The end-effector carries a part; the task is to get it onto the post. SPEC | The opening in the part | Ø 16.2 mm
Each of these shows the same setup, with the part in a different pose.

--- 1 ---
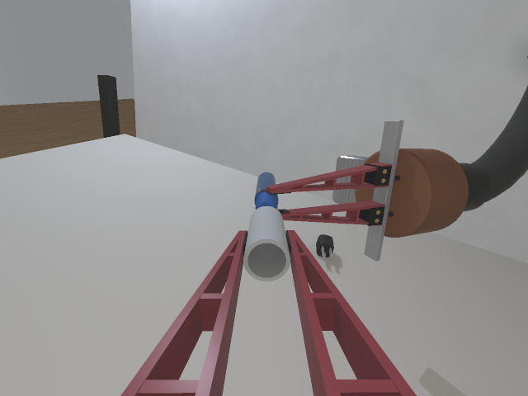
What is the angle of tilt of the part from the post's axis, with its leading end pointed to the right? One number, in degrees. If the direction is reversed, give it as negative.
0.0
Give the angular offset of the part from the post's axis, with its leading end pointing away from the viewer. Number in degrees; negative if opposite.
0.0
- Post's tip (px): [266, 210]

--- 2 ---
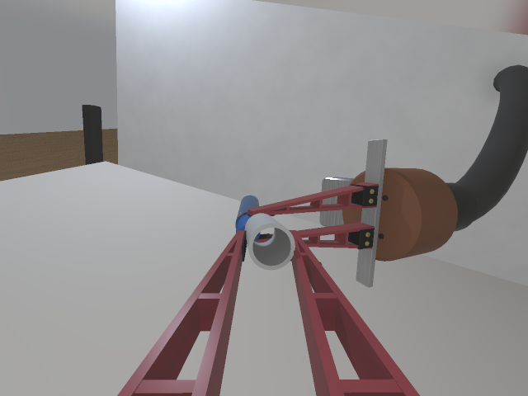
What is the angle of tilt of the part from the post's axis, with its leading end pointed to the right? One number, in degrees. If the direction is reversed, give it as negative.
-3.7
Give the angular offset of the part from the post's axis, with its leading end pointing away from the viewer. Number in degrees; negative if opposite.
7.1
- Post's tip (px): [247, 234]

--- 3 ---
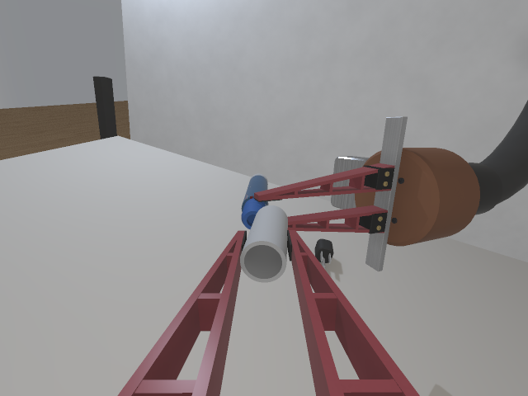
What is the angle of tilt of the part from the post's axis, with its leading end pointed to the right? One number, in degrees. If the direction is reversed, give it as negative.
5.3
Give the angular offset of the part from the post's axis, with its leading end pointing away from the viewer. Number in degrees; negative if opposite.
-1.9
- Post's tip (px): [253, 220]
